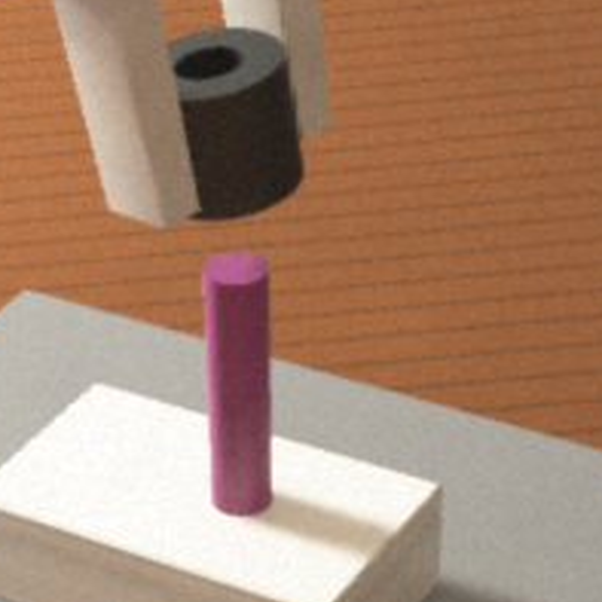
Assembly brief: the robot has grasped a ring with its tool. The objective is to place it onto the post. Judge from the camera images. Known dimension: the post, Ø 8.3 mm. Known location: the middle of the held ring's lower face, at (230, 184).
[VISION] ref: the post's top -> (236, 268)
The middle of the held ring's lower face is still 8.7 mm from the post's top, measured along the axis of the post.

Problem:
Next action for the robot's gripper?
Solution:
Tilt the ring's back end 8 degrees right, pivoting on its bottom. Shift the ring 6.1 mm towards the camera. Then push it straight on.

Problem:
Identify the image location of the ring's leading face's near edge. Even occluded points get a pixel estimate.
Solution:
(231, 220)

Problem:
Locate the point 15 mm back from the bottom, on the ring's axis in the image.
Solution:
(211, 78)

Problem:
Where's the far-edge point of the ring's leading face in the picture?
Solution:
(230, 149)

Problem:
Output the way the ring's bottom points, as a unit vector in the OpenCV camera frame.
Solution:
[0.22, 0.81, 0.54]

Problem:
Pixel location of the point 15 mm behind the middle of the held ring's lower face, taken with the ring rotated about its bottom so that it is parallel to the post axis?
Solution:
(228, 76)

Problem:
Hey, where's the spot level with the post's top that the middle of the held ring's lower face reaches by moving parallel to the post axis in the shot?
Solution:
(232, 244)

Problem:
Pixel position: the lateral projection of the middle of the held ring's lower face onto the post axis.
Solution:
(234, 207)

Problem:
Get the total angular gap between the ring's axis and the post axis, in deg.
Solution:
8 degrees
